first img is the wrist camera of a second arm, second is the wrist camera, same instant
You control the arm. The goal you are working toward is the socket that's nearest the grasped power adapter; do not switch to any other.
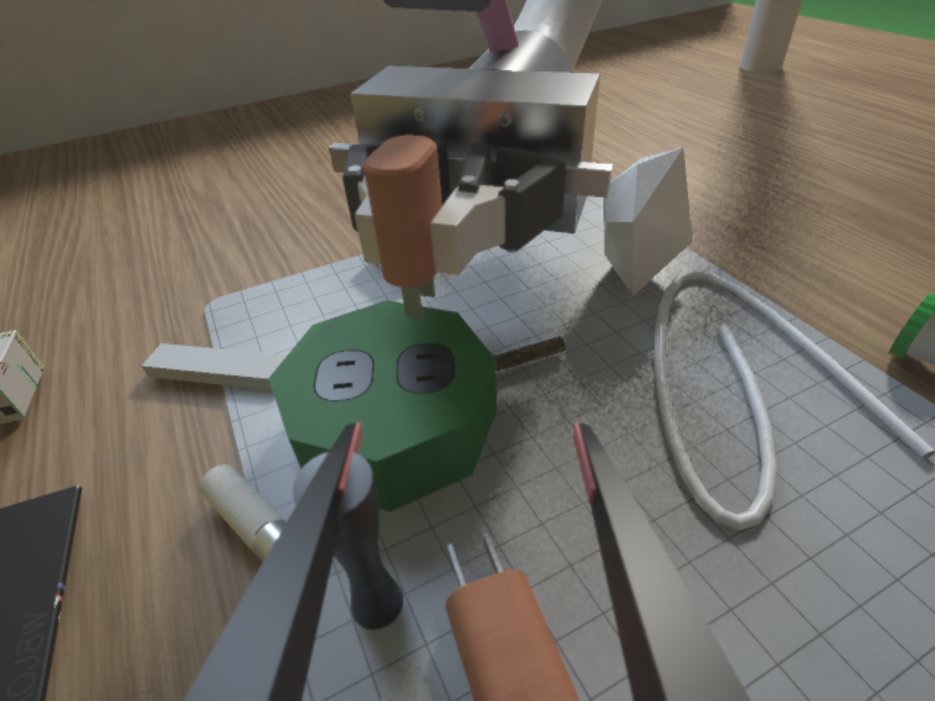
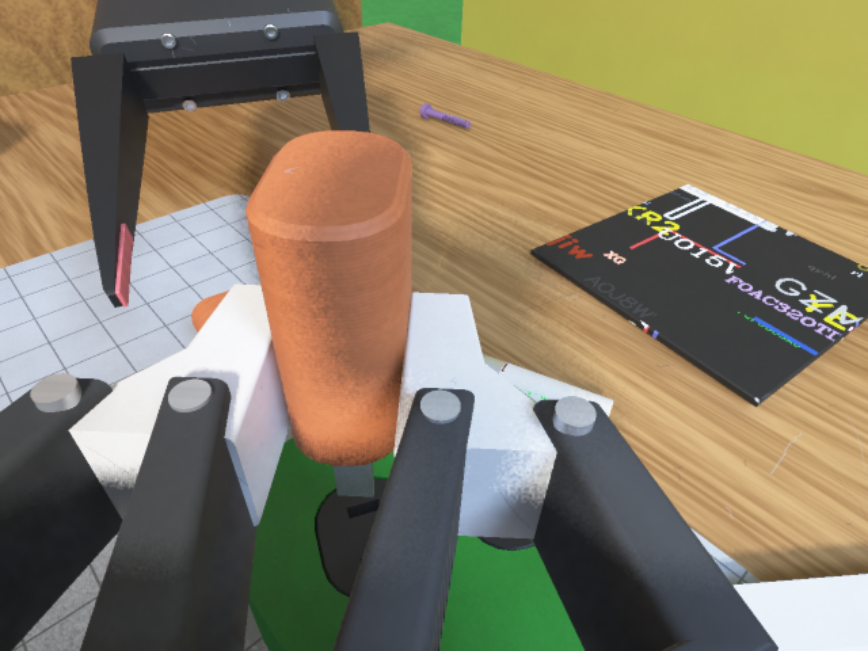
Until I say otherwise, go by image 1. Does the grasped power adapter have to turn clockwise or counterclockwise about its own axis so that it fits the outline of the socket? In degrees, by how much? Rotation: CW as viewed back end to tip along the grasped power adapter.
counterclockwise, 22°
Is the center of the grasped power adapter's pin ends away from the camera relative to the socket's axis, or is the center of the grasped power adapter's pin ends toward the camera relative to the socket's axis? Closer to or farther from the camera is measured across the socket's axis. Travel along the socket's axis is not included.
away
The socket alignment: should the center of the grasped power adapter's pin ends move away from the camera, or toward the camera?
toward
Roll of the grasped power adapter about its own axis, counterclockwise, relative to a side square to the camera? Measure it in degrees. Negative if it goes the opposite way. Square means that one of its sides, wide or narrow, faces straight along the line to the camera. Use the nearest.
-26
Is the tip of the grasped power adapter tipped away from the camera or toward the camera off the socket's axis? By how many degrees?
0°
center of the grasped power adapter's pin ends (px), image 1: (420, 306)
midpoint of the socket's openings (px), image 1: (425, 367)
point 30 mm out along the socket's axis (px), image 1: (417, 307)
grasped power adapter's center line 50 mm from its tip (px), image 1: (403, 176)
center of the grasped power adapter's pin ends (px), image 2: (361, 463)
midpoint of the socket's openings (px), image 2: (371, 532)
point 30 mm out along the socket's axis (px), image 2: (364, 448)
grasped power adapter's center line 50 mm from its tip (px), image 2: (339, 228)
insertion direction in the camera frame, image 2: [-0.04, 0.76, 0.65]
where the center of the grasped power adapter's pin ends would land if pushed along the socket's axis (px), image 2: (368, 543)
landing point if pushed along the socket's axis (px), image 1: (428, 363)
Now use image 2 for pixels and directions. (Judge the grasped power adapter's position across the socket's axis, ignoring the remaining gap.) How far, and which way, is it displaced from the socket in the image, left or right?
0.8 mm left
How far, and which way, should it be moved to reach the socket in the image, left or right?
0.8 mm right
